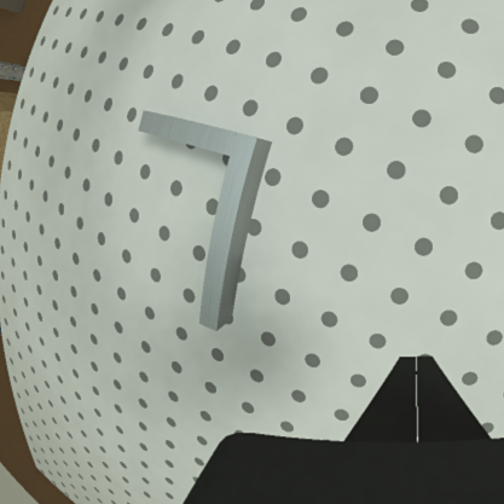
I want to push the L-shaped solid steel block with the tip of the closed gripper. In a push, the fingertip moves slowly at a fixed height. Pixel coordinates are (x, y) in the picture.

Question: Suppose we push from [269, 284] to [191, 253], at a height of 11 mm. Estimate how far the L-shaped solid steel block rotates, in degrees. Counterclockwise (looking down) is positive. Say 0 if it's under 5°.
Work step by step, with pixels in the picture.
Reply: In the picture, it goes mostly left.
The center of mass is at [213, 193].
The push's line passes below the center of mass.
Pushing left, below the center of mass, turns it clockwise.
Answer: -29
